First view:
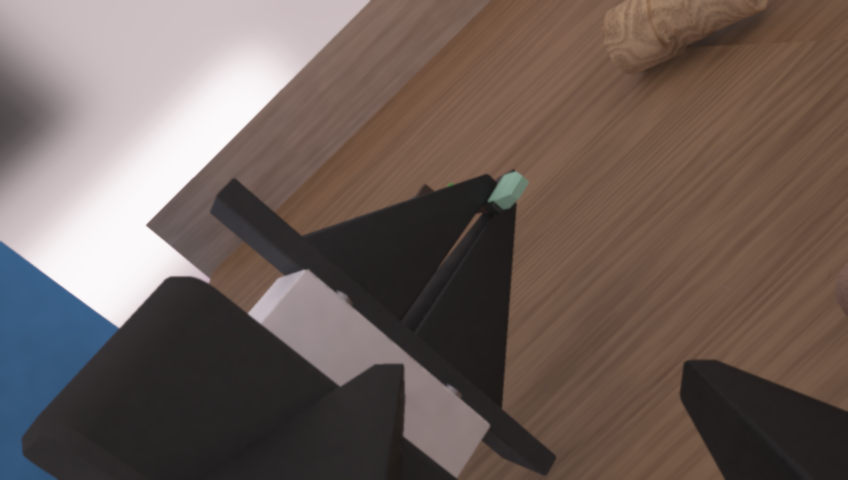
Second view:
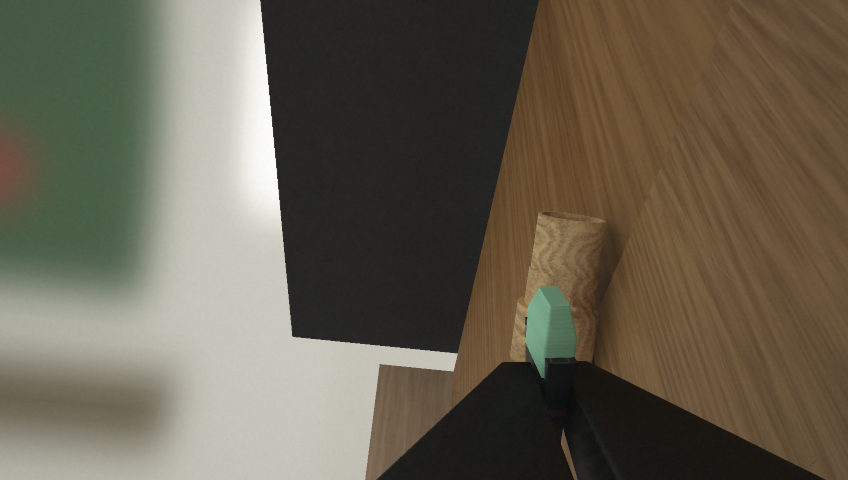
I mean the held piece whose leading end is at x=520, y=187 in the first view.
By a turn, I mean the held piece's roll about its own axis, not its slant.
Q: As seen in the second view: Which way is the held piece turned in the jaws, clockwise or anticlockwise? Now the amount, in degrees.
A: 5° anticlockwise
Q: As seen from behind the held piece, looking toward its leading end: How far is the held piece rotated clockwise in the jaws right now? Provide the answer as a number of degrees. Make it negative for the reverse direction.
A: 5
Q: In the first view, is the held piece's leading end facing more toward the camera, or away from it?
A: Toward
